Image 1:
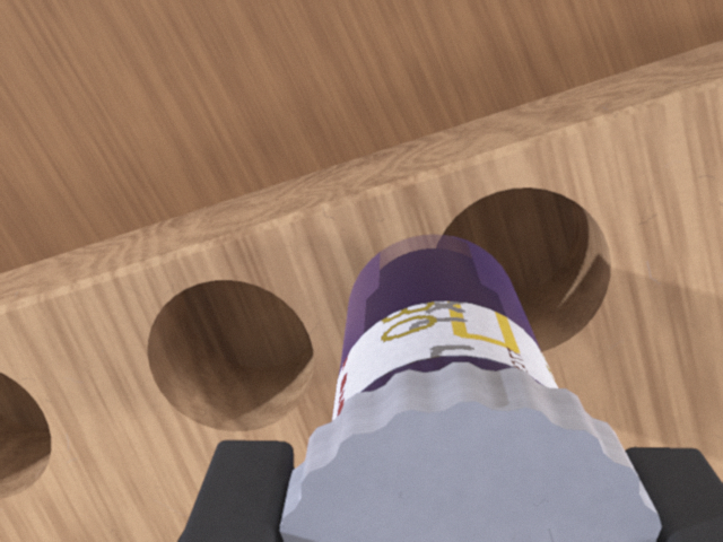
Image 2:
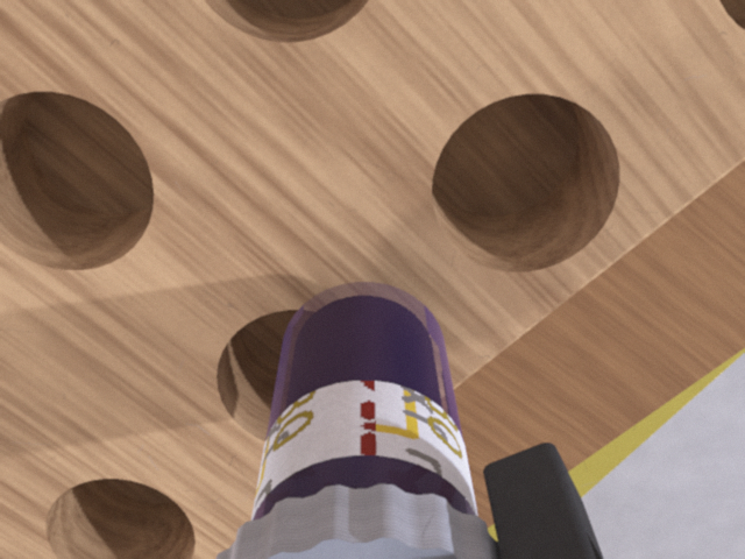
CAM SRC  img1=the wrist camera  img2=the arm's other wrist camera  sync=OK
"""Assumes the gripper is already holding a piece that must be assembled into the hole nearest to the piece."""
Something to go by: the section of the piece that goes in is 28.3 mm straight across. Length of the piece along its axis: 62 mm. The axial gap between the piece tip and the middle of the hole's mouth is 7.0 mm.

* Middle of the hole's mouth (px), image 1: (520, 274)
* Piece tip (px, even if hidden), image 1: (431, 312)
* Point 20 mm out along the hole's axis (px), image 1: (541, 319)
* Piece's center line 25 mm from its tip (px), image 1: (441, 381)
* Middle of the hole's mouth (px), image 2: (299, 382)
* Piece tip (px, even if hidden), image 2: (363, 351)
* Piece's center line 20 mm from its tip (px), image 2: (364, 420)
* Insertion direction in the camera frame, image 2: [0.00, -0.44, 0.90]
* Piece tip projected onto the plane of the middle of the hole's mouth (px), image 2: (363, 331)
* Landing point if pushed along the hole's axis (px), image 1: (429, 297)
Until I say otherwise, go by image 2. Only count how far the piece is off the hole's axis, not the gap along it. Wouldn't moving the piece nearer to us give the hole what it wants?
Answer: No
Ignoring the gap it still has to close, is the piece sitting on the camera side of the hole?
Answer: Yes
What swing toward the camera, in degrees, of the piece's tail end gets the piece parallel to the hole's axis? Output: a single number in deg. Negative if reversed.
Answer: 0
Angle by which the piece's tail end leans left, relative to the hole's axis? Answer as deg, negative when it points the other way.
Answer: 0
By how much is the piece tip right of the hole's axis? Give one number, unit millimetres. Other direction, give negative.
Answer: +11
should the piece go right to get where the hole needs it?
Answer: no
